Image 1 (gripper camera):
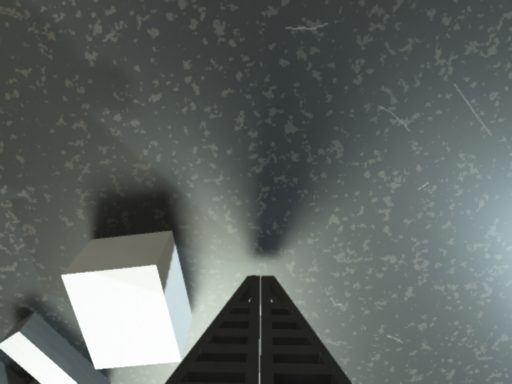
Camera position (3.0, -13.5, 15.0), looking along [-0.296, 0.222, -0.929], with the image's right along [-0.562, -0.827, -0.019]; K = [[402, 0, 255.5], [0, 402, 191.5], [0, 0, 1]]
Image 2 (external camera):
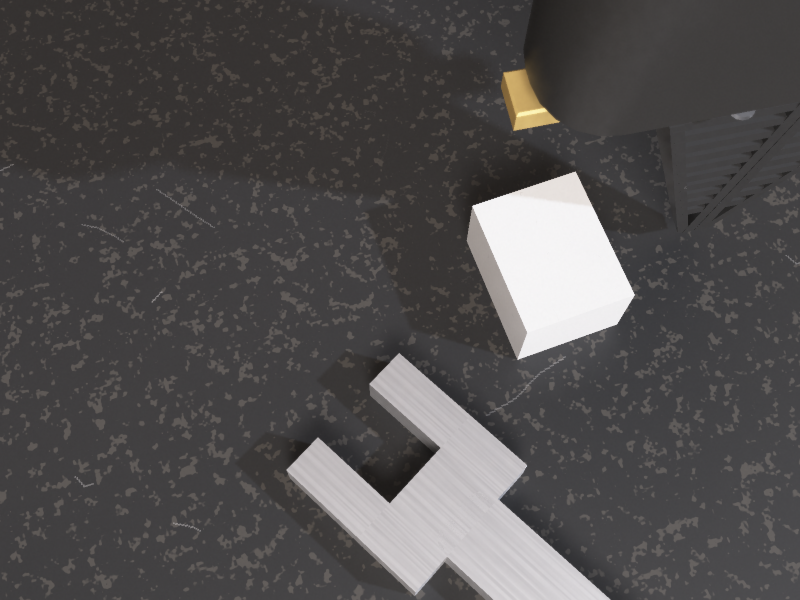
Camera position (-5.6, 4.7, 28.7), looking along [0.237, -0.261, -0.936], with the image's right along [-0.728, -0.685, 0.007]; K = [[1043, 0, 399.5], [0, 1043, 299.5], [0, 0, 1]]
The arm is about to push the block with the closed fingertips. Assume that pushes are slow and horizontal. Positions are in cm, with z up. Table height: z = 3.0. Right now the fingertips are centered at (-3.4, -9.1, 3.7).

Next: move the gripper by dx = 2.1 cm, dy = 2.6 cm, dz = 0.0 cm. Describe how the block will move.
It slides, and turns counterclockwise by about 20° (seen from above).
